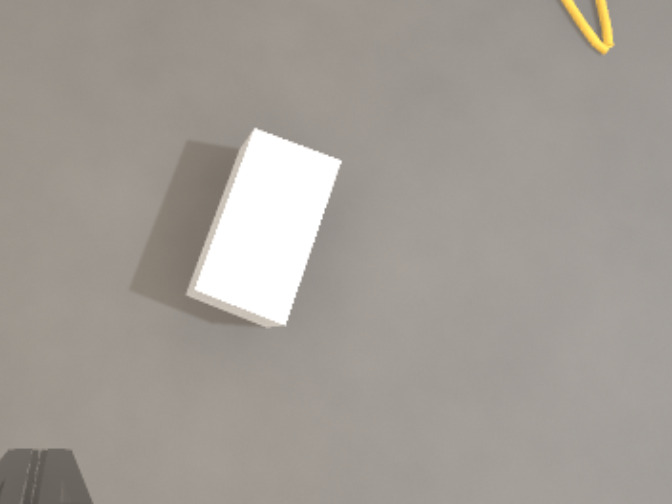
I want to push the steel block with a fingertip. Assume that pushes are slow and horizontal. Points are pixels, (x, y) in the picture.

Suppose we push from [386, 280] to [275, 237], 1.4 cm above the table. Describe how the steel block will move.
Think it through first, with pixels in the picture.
In the picture, it goes mostly left.
The center of mass is at [260, 230].
The push's line passes through the center of mass.
Pushing left, through the center of mass, slides it with almost no turn.
Answer: It slides along with almost no turn.
